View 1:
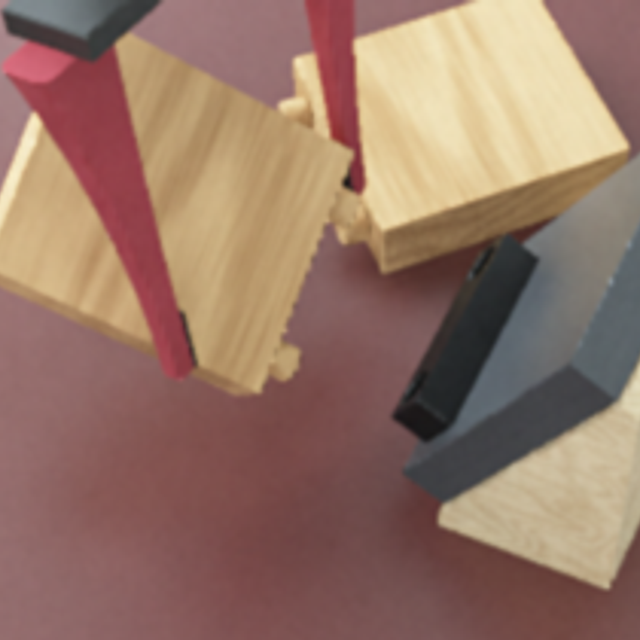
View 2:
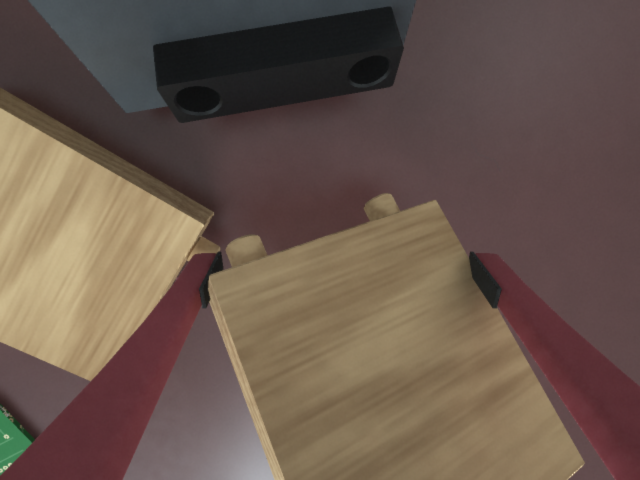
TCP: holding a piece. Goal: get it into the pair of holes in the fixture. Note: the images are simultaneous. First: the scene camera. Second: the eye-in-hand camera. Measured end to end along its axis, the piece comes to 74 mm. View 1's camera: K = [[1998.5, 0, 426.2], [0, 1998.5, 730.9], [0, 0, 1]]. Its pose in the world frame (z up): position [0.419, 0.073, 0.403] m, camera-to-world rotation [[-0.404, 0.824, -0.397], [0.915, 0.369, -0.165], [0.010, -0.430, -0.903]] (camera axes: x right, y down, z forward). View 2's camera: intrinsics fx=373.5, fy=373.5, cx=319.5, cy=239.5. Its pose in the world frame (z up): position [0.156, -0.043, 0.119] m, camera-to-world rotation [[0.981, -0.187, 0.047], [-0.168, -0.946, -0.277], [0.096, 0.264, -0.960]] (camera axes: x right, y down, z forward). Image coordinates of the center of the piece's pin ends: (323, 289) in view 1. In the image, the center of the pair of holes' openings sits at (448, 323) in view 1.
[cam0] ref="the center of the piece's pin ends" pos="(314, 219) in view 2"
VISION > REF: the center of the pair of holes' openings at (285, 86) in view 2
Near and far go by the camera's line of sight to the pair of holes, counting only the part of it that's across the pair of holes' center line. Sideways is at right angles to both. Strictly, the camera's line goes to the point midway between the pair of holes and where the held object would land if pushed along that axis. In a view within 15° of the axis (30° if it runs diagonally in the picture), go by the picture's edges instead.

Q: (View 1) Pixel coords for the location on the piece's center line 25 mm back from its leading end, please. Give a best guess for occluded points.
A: (227, 242)
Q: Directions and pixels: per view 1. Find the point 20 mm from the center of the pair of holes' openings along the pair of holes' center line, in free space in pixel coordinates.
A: (379, 270)
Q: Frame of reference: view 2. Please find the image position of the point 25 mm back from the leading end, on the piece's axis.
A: (358, 311)
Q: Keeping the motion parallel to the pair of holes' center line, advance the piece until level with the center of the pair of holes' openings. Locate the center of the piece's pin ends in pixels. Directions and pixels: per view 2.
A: (296, 128)
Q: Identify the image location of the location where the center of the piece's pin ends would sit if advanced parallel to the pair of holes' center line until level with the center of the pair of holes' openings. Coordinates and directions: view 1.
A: (410, 355)
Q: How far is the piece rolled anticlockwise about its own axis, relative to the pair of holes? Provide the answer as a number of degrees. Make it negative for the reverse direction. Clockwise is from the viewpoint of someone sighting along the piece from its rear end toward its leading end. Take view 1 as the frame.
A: -18
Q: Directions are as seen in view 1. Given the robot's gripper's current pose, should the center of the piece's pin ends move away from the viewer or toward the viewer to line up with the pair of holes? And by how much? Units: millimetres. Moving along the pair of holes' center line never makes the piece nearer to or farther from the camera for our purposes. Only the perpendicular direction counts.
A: 13.9 mm toward
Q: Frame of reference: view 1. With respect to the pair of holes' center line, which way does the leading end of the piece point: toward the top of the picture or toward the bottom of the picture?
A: up
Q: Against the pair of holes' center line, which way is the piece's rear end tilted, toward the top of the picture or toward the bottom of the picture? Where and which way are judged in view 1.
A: down
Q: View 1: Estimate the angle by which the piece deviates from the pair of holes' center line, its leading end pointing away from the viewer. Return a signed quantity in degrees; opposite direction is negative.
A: 8
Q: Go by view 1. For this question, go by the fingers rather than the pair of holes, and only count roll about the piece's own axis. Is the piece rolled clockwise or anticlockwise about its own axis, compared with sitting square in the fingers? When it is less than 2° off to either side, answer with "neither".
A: clockwise
